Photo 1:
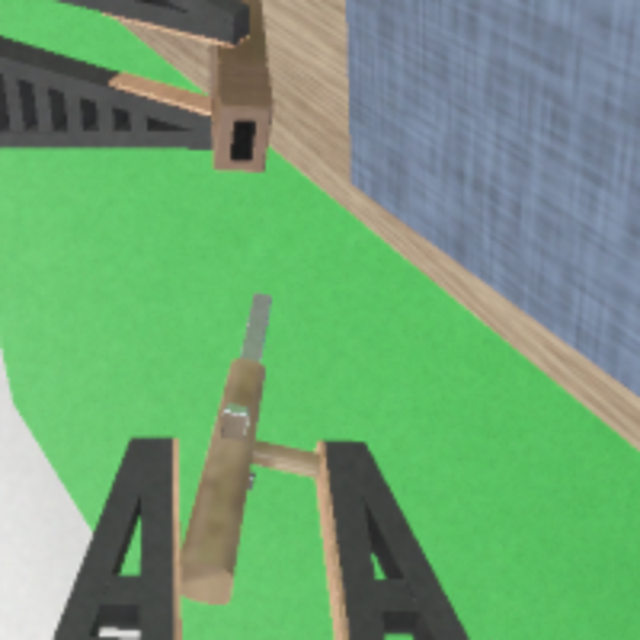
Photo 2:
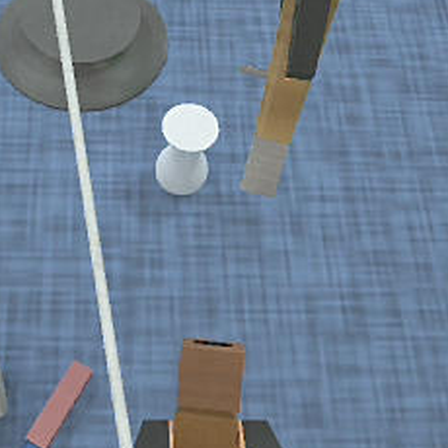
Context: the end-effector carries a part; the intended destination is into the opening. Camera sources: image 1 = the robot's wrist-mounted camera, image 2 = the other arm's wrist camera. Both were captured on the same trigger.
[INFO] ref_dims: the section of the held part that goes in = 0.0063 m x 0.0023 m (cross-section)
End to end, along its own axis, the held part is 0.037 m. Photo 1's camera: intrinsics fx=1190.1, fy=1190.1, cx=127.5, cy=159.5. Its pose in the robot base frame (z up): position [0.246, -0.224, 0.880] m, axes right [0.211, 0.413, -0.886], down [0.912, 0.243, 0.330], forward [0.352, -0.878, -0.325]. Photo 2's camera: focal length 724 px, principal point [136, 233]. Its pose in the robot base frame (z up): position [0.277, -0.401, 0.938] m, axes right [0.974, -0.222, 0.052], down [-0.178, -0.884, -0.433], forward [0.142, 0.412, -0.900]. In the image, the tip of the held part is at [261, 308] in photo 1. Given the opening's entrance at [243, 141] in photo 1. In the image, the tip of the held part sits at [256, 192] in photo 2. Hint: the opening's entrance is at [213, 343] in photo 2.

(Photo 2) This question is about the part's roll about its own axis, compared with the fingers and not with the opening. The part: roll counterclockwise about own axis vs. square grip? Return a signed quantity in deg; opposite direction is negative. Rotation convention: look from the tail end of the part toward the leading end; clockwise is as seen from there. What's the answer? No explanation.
0

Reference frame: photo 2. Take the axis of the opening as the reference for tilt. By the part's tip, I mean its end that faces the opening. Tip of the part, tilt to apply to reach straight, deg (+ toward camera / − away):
11°

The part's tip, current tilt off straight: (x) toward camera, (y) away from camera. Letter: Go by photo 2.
y

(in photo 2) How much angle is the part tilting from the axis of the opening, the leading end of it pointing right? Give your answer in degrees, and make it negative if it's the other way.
-10

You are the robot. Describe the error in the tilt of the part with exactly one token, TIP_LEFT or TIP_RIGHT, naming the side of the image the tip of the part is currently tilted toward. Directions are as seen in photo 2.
TIP_LEFT

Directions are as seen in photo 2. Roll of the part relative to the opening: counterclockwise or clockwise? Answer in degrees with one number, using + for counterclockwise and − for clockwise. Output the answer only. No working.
1

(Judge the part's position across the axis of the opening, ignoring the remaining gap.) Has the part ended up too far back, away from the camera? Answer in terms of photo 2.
Yes

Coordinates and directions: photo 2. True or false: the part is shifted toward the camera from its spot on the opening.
False
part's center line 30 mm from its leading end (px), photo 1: [216, 524]
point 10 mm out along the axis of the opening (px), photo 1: [246, 183]
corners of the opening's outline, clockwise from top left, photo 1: [234, 119], [257, 120], [251, 162], [229, 161]
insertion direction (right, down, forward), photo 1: [0.04, -0.59, 0.81]
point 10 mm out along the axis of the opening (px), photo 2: [217, 290]
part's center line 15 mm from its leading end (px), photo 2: [279, 112]
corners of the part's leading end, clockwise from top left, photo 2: [239, 187], [272, 195], [273, 198], [239, 189]
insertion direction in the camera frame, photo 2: [-0.08, 0.99, 0.06]
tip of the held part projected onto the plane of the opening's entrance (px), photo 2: [242, 344]
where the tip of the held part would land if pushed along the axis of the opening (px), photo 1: [250, 172]
